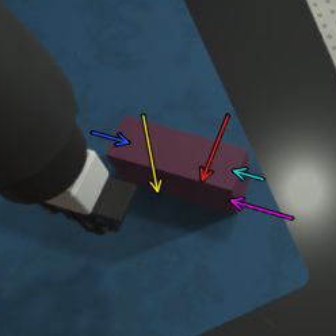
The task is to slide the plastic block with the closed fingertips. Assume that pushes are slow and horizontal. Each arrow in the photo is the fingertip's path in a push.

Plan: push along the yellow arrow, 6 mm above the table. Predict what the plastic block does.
It slides, and turns counterclockwise by about 40° (seen from above).

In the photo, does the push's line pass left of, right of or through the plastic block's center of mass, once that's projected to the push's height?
Left of it

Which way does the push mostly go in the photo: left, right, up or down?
down

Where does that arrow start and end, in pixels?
From (143, 115) to (157, 191)
